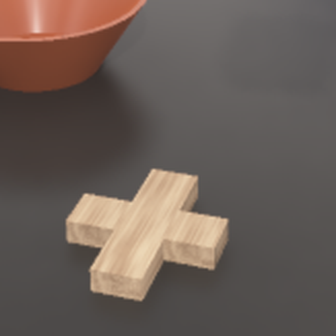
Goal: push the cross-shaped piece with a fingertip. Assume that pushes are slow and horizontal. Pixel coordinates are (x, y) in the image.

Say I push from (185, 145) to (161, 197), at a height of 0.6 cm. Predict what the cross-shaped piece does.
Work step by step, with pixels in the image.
In the image, it goes mostly down.
The center of mass is at (147, 230).
The push's line passes through the center of mass.
Pushing down, through the center of mass, slides it with almost no turn.
Answer: It slides along with almost no turn.
